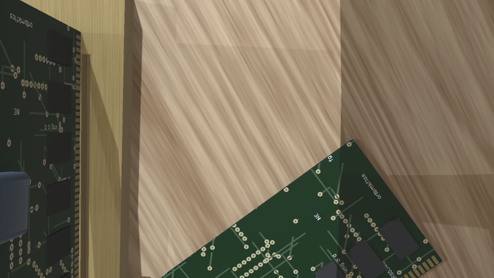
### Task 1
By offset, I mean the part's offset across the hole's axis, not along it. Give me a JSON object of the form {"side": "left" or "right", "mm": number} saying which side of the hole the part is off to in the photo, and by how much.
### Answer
{"side": "right", "mm": 0.7}

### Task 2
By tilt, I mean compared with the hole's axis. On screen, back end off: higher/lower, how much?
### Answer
Higher, 9°

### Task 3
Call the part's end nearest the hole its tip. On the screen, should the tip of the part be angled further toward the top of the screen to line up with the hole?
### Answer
Yes

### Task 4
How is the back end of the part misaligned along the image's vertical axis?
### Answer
Tilted up

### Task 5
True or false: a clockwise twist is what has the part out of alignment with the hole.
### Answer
False

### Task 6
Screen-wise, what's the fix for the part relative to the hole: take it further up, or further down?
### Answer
Take it further down on the screen.

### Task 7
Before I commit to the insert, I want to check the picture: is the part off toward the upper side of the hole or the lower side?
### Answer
It's off toward the upper side in the picture.
